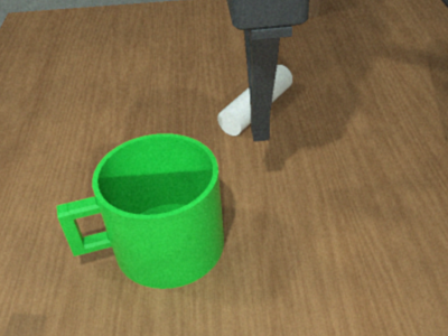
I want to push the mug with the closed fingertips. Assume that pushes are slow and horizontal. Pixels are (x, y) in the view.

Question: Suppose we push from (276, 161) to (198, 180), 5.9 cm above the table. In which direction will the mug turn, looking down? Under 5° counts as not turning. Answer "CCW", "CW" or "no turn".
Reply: no turn
